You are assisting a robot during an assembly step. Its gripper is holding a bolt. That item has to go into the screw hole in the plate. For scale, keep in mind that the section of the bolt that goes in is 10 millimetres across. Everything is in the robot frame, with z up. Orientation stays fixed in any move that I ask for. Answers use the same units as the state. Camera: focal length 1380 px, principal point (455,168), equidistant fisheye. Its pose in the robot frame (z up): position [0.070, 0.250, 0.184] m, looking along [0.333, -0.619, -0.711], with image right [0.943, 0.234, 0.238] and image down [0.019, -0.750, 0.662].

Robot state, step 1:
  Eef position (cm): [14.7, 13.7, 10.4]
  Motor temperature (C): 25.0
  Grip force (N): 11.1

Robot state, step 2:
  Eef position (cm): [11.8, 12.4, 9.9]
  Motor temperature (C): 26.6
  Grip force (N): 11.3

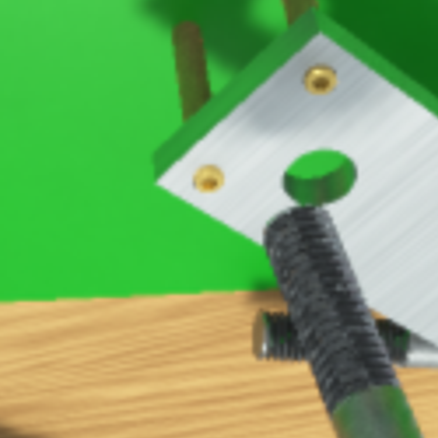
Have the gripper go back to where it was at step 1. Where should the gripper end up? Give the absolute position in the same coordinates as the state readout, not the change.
[14.7, 13.7, 10.4]

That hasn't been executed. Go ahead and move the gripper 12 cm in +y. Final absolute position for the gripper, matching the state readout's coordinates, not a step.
[11.8, 24.4, 9.9]
